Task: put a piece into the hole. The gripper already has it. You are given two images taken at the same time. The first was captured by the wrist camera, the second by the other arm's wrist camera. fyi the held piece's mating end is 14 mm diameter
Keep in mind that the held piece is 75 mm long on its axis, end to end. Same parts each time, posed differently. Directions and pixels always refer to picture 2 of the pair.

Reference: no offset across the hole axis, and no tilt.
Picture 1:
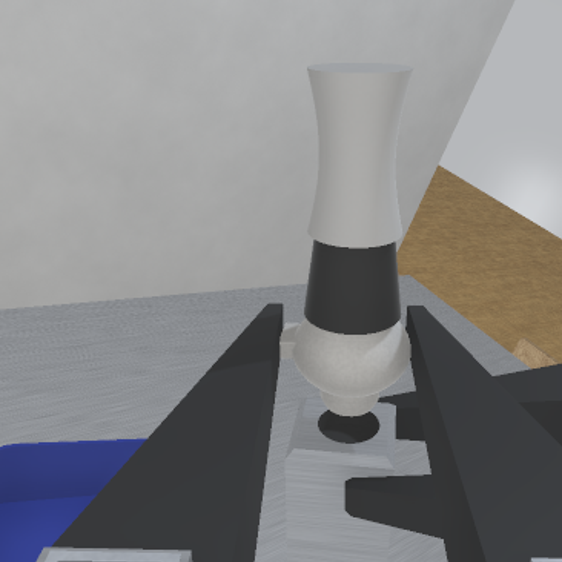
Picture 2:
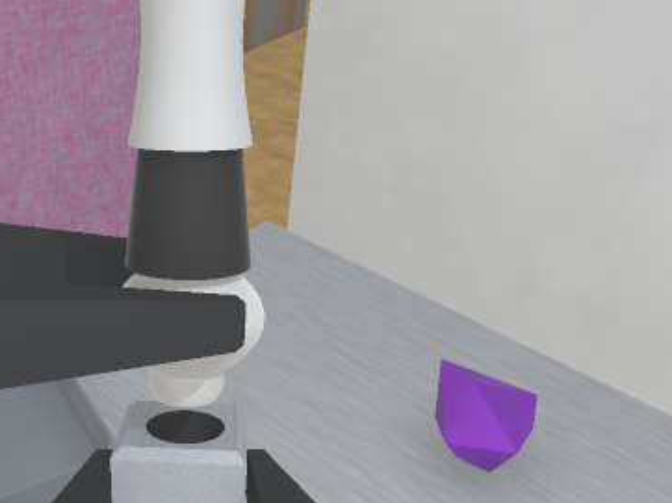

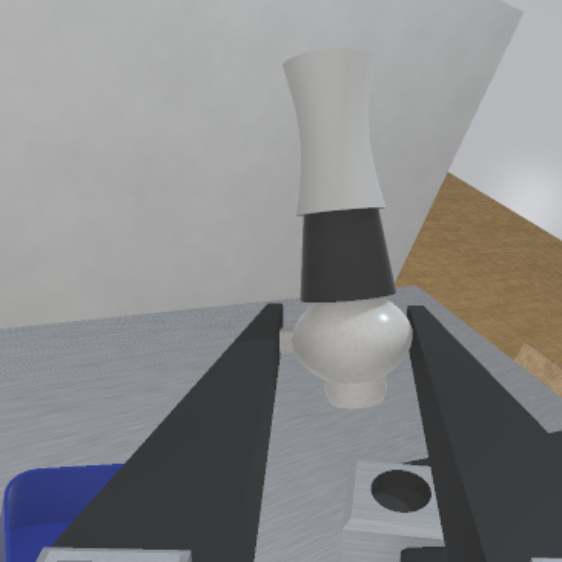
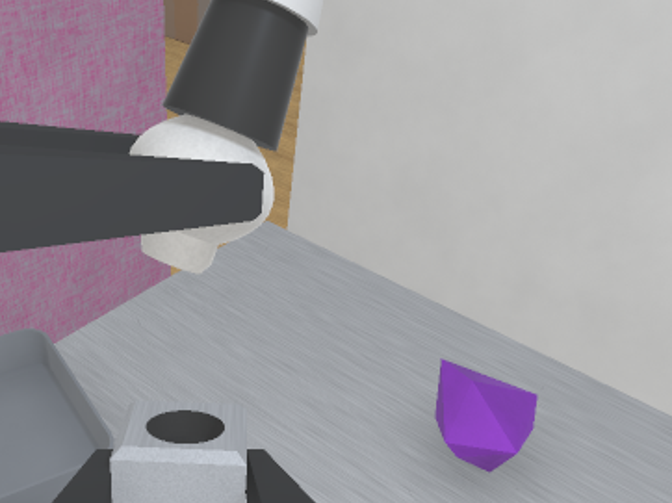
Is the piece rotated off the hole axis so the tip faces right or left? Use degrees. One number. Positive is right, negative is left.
-20
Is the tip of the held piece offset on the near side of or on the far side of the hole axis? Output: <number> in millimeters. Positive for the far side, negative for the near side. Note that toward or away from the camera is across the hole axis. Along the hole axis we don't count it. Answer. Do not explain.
11.9
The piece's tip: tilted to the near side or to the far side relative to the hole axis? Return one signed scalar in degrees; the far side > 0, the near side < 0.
-7
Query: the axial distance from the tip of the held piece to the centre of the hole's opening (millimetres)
28.2 mm

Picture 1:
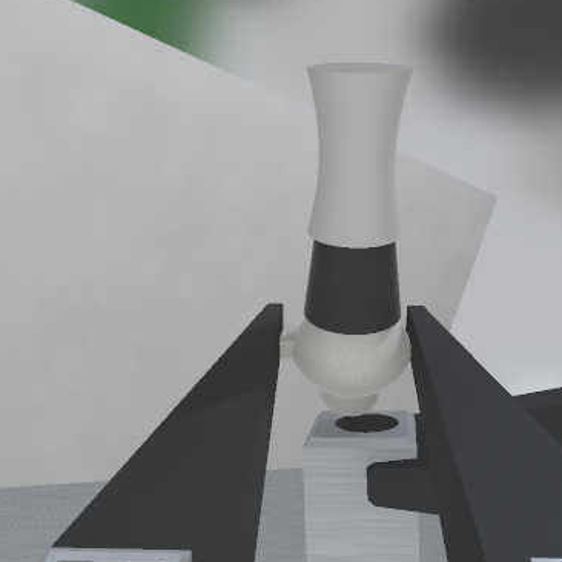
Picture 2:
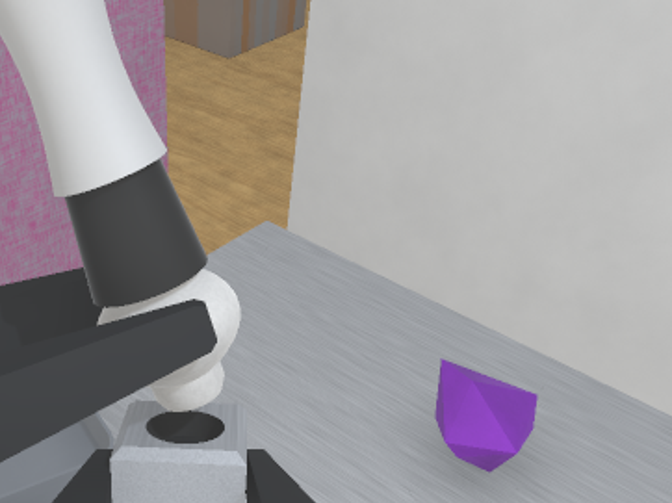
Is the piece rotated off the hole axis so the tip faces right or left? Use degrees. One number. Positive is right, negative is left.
20
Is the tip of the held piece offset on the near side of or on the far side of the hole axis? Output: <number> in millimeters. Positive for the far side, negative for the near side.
4.0
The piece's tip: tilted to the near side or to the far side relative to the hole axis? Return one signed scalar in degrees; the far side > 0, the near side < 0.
4
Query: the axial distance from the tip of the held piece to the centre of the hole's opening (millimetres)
4.8 mm

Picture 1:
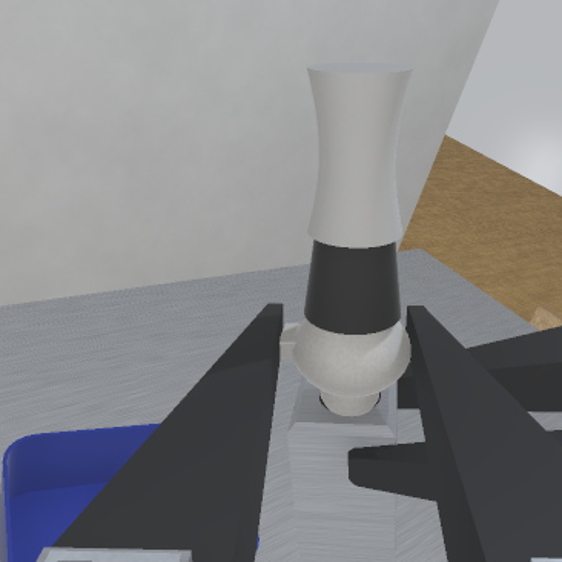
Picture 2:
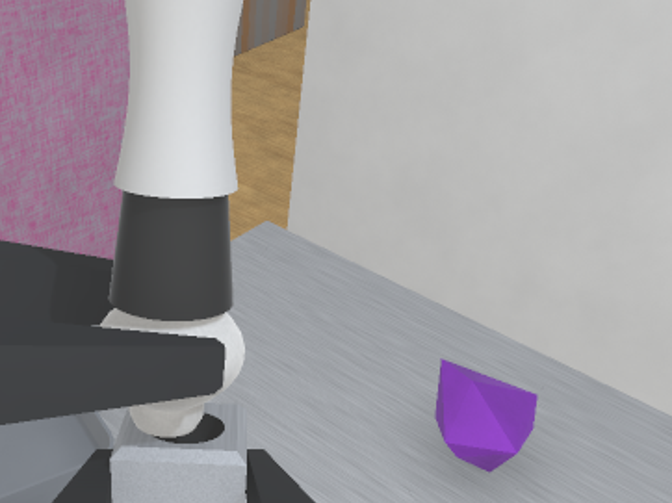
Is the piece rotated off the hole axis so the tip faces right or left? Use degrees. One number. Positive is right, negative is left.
-2
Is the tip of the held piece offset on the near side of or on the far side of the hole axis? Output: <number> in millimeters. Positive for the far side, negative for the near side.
0.0
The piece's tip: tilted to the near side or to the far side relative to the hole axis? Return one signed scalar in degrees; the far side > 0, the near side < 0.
3
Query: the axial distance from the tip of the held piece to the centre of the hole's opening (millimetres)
0.9 mm

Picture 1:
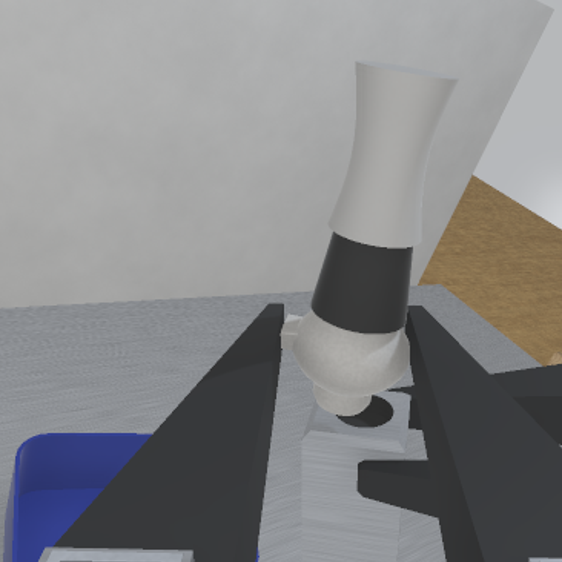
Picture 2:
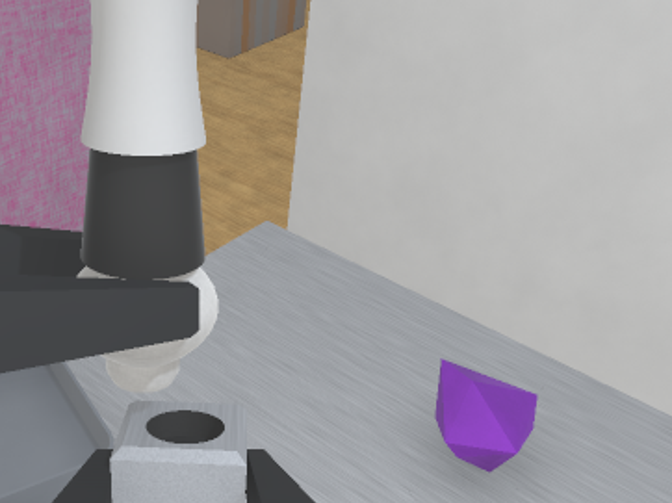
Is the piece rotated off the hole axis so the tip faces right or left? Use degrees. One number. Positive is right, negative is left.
-1
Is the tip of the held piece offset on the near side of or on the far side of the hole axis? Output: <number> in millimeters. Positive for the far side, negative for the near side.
5.7
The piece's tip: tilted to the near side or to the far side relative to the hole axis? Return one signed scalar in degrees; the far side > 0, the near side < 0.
8
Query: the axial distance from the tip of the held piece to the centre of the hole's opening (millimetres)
7.8 mm

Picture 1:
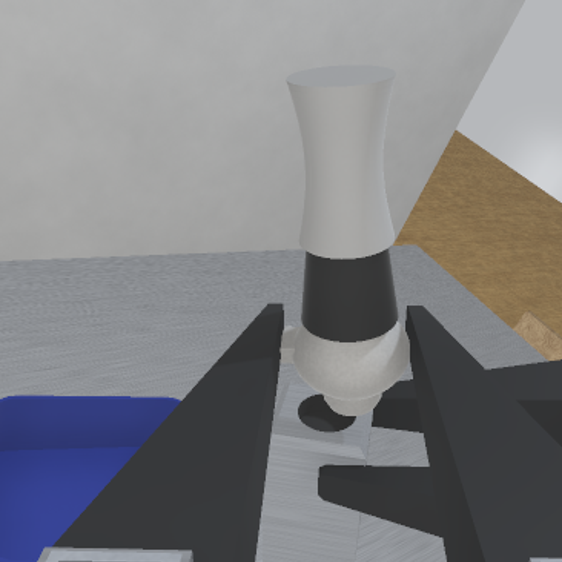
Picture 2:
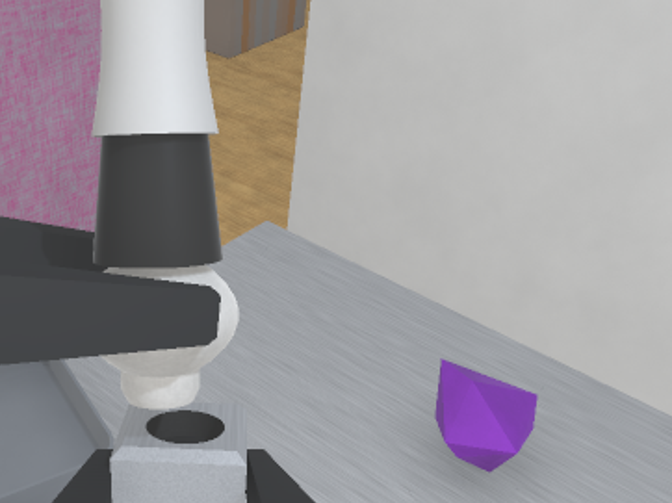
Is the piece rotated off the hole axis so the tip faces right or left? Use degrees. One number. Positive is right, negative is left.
1
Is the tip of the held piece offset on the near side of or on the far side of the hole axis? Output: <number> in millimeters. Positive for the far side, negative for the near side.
-6.1
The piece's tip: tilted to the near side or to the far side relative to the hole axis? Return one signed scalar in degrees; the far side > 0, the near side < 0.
-6
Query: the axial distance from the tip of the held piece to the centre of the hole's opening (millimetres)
8.2 mm
